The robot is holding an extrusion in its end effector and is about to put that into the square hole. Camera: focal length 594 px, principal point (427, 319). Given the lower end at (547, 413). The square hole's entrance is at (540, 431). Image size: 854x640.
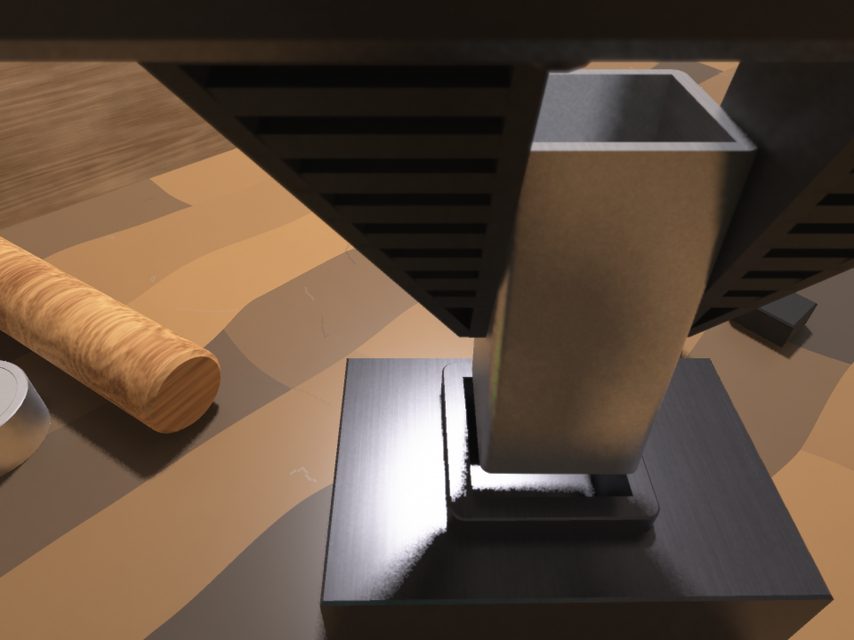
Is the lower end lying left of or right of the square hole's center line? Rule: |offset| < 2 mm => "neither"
neither
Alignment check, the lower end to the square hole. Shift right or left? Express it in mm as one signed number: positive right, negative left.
-1
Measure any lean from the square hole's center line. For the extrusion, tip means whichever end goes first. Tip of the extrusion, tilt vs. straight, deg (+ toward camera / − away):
2°
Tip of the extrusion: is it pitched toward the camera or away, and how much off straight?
Toward, 2°
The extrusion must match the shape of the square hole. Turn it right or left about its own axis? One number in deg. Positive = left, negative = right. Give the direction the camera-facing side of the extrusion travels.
-1
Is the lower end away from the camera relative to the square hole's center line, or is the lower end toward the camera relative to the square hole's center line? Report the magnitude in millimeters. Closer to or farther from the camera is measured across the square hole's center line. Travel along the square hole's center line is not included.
0 mm
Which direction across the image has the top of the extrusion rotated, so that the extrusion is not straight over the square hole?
Left
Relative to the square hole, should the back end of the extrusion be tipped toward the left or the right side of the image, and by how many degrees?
Toward the right side, 2 degrees
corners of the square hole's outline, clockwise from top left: (462, 376), (596, 376), (633, 496), (473, 497)
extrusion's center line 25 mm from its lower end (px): (566, 321)
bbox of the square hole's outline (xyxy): [462, 376, 633, 497]
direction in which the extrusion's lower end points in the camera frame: [0.00, 0.76, 0.64]
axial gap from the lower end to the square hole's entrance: 7 mm
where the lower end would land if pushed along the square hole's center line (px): (543, 432)
